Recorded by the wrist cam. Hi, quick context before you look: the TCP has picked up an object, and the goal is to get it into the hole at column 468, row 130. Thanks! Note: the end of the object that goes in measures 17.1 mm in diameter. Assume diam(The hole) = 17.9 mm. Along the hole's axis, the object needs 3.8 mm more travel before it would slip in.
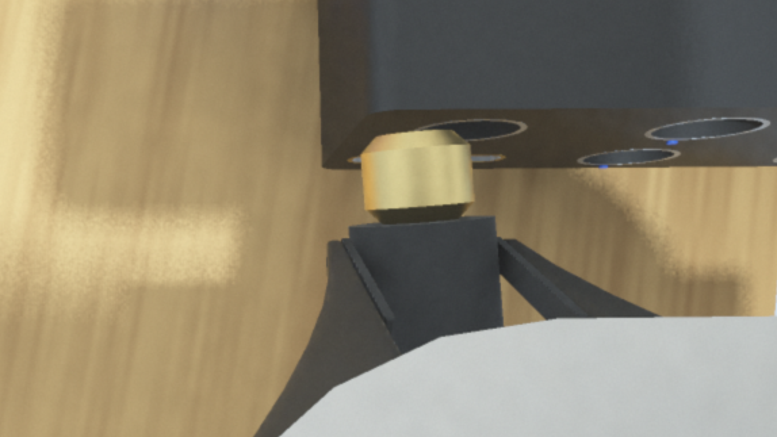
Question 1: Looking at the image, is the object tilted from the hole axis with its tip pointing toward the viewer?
yes
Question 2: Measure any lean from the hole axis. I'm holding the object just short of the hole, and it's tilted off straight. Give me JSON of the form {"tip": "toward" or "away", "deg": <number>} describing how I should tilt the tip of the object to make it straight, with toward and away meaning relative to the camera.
{"tip": "away", "deg": 8}
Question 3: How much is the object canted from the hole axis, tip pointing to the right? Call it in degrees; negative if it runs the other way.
-2
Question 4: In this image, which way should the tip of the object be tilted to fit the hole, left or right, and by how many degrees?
Right, 2 degrees
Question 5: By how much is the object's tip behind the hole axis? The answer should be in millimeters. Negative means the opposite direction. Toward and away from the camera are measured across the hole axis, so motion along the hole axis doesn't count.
-19.9
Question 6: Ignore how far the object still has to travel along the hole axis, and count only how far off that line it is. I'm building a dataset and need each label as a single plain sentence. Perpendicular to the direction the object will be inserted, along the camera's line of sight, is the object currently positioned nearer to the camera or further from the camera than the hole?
It is positioned nearer to the camera.
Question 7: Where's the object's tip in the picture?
(413, 133)
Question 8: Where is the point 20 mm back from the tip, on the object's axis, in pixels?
(423, 258)
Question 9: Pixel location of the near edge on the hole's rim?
(469, 120)
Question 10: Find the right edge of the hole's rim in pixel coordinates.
(520, 127)
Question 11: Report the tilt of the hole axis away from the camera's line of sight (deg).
79 degrees
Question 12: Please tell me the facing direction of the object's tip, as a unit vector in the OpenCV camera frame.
[-0.08, -1.00, -0.01]
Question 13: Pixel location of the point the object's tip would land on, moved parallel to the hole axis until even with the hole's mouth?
(412, 110)
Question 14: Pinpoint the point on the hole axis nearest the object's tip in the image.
(469, 151)
